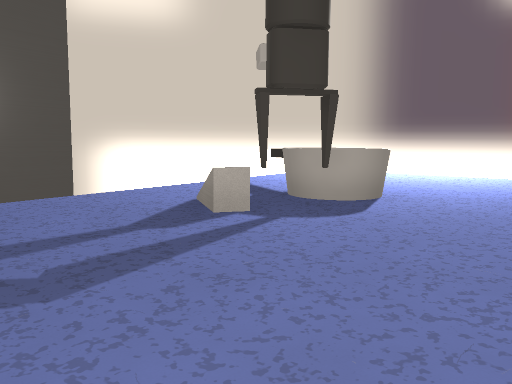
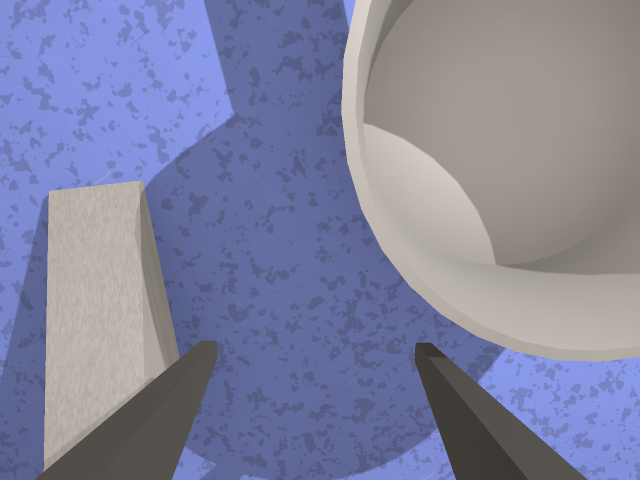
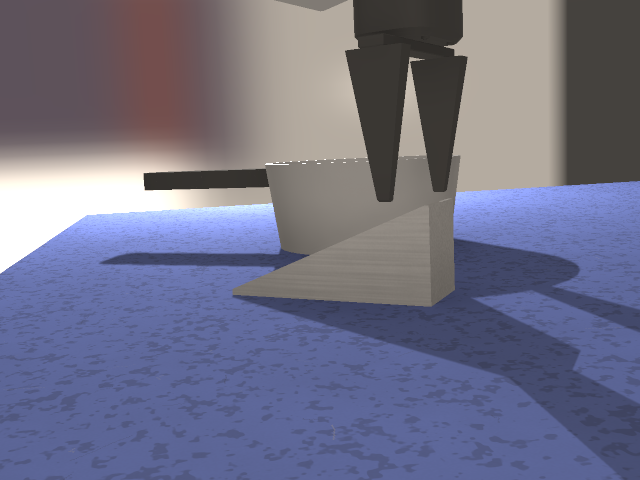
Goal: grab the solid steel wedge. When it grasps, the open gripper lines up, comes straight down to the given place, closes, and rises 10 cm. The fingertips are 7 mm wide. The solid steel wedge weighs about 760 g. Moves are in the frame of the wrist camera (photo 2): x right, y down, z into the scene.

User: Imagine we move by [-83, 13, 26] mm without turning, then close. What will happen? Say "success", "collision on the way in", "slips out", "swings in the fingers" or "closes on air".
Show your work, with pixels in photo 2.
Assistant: Open fingertips: [31, 363] and [197, 364]
Their height above the table: 18 mm
Way in: clear.
The fingers overlap it by 17 mm from their tips.
Width at the pads: 39 mm
Once gripped, the pads press on it about 5° from head-on.
Weight: about 760 g
Center of mass: [115, 351], 5 mm horizontally from the middle of where it's gripped
The pads can hold that.
Answer: success

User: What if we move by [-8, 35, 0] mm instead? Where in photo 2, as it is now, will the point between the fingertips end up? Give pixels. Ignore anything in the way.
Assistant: [293, 451]

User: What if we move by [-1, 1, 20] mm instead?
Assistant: [314, 338]
